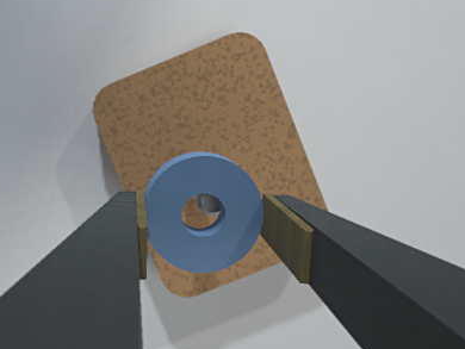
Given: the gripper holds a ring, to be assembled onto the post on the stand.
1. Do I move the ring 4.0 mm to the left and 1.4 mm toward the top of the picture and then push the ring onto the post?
No. That move goes the wrong way. Shift the ring 4.0 mm to the right and 1.4 mm toward the top of the picture. Then slide it straight on.

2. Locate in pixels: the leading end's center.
(199, 208)

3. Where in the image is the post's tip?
(213, 201)

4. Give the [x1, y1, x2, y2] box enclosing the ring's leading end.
[142, 151, 255, 262]

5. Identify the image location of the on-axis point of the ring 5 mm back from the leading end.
(202, 212)

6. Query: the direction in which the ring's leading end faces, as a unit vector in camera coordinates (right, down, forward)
[-0.02, -0.12, 0.99]

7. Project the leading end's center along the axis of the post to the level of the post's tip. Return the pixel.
(198, 206)

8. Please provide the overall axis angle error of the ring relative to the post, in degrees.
2
